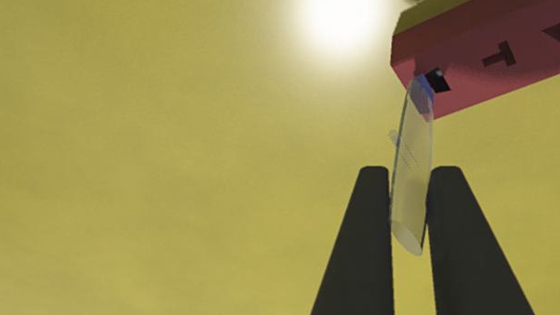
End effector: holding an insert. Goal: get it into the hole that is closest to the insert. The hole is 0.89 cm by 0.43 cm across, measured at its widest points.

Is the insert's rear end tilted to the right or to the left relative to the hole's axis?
Left
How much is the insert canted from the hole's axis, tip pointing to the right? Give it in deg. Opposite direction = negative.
4
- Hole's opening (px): (437, 81)
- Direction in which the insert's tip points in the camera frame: [0.16, -0.66, 0.73]
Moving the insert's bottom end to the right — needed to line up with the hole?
Yes
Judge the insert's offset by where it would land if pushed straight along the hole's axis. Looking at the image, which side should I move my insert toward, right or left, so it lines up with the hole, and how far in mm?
Right, 3.9 mm
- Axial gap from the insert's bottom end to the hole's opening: 1.4 mm
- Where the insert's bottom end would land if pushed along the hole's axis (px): (422, 82)
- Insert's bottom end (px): (422, 85)
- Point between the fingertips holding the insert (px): (407, 185)
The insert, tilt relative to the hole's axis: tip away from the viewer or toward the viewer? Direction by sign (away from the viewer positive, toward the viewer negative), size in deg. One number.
0
